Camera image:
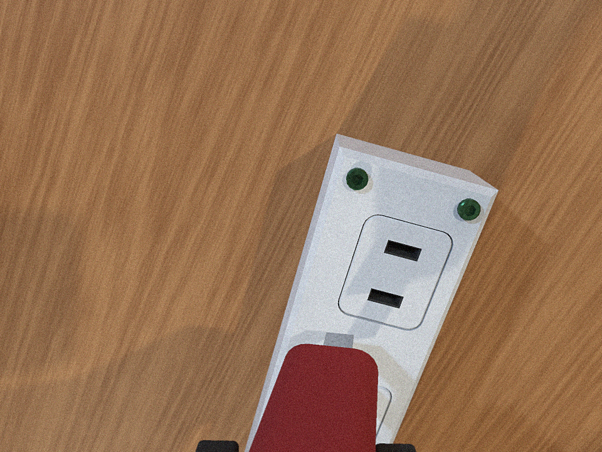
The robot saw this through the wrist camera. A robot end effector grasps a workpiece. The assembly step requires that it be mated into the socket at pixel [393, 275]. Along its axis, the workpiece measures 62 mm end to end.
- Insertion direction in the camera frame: [0.04, -0.32, 0.95]
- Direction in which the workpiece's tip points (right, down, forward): [0.18, -0.28, 0.94]
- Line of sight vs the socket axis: 25.9°
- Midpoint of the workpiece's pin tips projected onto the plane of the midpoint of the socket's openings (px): (338, 344)
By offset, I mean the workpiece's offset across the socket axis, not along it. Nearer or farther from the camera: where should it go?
nearer
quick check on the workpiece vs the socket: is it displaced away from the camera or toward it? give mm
away from the camera, 16.0 mm
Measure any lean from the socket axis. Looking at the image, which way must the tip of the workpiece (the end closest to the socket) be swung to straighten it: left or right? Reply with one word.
left
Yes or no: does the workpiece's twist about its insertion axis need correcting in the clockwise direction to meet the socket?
Yes
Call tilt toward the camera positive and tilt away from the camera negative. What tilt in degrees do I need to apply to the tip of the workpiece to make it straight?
+3.4°
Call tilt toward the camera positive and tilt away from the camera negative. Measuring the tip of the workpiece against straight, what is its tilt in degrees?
-3.4°
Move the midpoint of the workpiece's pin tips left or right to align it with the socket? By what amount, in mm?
16.2 mm right
